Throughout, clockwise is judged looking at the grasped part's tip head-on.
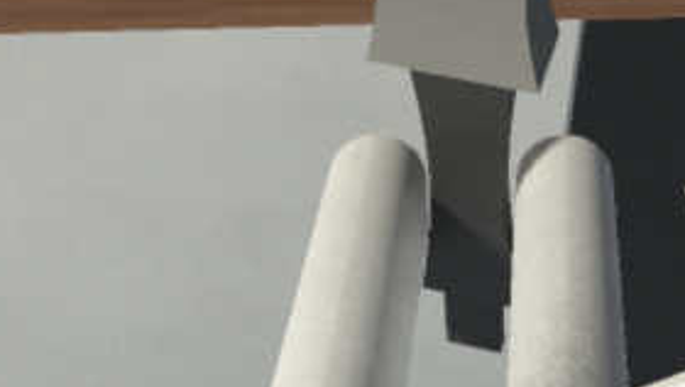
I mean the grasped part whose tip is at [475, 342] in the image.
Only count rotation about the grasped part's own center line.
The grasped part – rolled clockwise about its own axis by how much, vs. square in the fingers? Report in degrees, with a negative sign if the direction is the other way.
-14

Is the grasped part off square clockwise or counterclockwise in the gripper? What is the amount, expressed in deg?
counterclockwise, 14°
